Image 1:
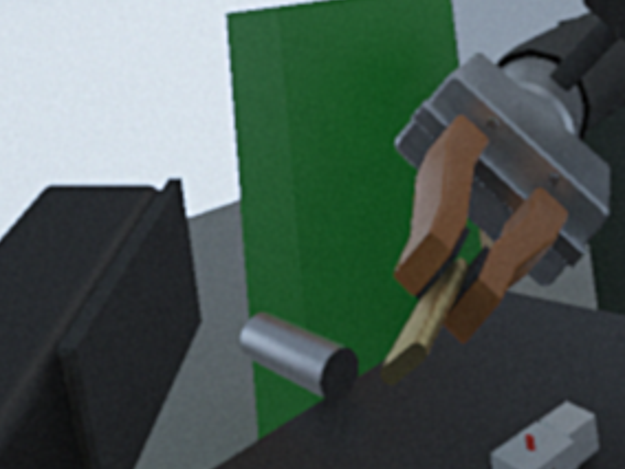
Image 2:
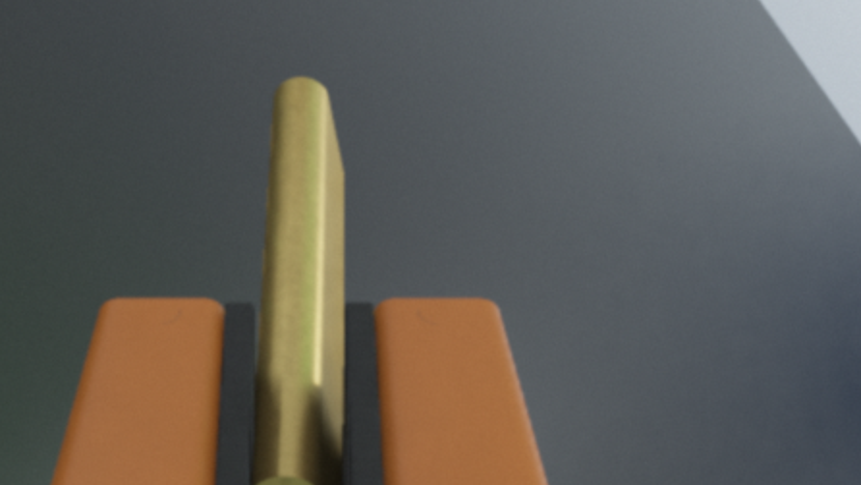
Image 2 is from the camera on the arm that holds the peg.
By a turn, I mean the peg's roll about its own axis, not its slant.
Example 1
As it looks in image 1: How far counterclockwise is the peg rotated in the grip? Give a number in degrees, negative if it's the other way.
-10
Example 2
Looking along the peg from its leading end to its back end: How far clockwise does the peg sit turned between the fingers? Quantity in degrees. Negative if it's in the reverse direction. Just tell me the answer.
10
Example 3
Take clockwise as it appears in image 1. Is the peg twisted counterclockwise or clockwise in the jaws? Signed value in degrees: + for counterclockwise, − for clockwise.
-10
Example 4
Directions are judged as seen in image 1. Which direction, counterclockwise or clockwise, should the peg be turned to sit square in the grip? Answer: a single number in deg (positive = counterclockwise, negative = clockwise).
10
